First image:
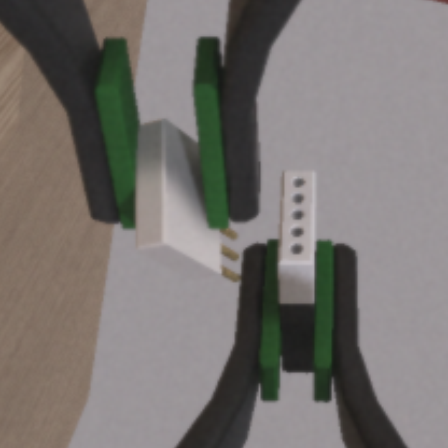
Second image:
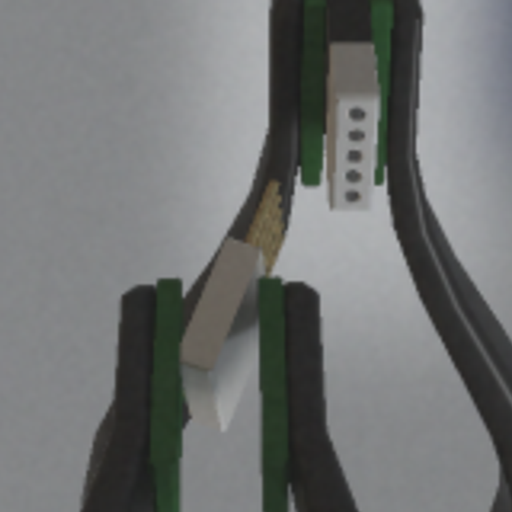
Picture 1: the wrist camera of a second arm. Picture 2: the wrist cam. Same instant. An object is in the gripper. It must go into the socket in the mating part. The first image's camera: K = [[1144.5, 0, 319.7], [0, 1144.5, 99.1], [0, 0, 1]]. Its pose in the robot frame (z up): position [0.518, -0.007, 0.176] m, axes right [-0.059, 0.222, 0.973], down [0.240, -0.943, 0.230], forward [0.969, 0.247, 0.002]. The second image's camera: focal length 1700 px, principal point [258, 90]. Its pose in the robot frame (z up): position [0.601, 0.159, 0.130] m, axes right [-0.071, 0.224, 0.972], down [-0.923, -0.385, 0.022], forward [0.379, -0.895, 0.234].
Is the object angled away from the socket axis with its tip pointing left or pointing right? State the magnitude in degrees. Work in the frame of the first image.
right, 23°
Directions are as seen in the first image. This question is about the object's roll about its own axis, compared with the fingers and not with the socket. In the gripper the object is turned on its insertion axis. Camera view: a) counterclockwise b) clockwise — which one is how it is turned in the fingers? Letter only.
a
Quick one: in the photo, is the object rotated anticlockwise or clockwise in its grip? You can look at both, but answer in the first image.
It's rotated anticlockwise in its grip.
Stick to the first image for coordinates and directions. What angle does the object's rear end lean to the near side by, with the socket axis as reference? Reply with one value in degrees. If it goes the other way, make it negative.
19
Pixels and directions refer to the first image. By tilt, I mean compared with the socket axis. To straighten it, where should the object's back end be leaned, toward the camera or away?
It should be leaned away from the camera.
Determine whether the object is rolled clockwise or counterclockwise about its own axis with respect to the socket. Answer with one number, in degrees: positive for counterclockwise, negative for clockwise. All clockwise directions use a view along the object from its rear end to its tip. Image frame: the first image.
1
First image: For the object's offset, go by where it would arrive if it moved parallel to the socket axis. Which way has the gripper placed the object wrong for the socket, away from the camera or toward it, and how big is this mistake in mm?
Toward the camera, 4.3 mm.
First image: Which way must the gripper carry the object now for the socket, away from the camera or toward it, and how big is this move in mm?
Away from the camera, 4.3 mm.
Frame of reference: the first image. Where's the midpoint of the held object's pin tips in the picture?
[234, 236]
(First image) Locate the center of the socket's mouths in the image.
[297, 214]
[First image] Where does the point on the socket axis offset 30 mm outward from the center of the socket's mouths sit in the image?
[293, 31]
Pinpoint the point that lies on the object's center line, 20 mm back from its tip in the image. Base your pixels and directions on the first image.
[151, 183]
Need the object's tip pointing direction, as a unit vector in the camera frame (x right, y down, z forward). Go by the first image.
[0.36, 0.37, 0.86]
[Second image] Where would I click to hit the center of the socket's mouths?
[354, 156]
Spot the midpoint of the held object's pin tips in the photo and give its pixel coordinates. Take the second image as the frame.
[278, 210]
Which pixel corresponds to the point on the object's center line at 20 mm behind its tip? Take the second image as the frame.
[201, 394]
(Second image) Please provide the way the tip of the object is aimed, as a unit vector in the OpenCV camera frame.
[0.35, -0.80, 0.49]
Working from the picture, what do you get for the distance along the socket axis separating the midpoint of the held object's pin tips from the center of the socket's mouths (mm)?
2.0 mm
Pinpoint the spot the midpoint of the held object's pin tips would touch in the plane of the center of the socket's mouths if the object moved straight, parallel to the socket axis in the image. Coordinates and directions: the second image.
[277, 196]
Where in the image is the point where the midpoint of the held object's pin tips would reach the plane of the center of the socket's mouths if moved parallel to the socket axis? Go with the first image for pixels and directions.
[235, 246]
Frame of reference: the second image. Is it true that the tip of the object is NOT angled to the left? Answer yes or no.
yes
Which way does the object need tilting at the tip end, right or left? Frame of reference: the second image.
Left
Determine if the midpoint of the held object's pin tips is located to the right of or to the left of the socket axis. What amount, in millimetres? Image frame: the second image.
left, 7.5 mm
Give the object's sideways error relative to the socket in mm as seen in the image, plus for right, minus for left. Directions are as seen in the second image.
-7.5 mm
